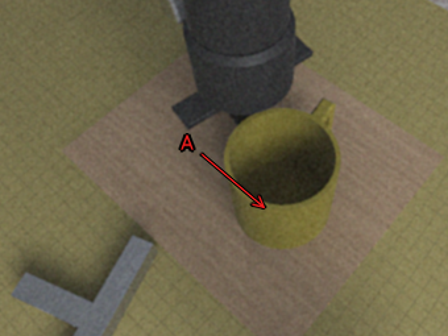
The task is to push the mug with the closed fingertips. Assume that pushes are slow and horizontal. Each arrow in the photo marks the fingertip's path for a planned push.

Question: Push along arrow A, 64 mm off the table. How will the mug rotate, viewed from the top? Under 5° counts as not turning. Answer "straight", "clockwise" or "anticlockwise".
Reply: anticlockwise
